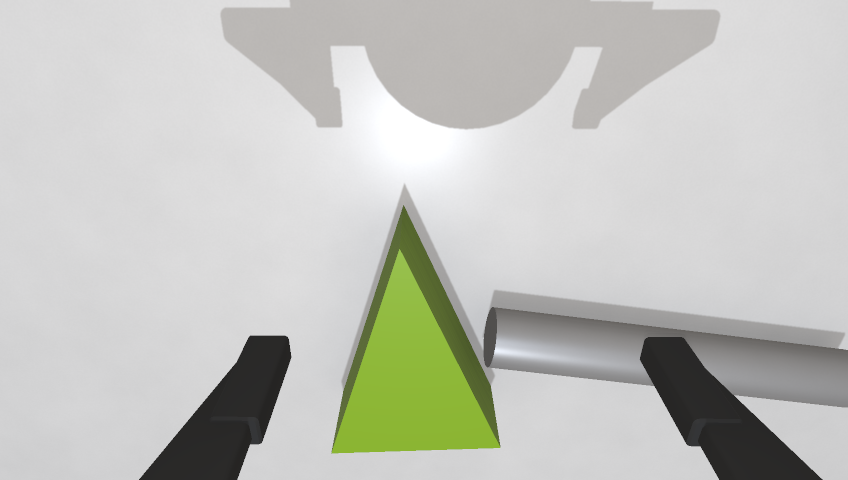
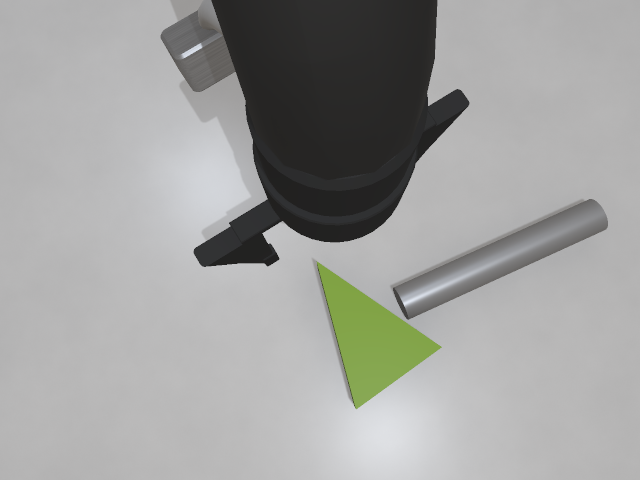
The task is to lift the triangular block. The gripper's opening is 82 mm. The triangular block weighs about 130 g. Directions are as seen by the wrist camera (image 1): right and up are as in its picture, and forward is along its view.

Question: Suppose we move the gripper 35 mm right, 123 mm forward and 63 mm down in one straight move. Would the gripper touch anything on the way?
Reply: Yes
